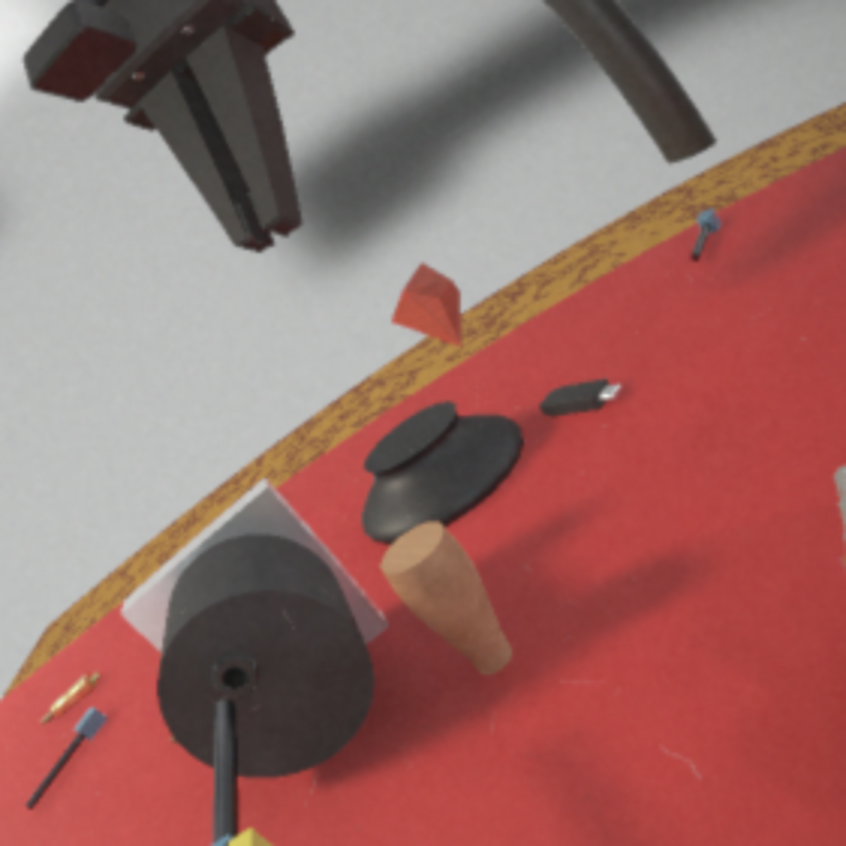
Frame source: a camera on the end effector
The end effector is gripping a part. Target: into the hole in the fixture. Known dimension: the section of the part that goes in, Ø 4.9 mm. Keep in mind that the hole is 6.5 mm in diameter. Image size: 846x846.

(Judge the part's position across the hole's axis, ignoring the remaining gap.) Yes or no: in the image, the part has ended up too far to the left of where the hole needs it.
Yes
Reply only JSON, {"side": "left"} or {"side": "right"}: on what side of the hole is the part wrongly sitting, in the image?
{"side": "left"}
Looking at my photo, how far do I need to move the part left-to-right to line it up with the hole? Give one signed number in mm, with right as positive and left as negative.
+2.6 mm
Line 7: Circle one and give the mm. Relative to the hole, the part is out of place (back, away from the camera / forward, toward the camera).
Forward, toward the camera, 3.1 mm
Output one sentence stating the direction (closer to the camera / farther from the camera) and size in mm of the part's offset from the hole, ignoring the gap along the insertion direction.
The part is 3.1 mm closer to the camera.
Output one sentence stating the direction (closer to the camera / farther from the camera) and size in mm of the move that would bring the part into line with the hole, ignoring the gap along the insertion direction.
Move it 3.1 mm farther from the camera.
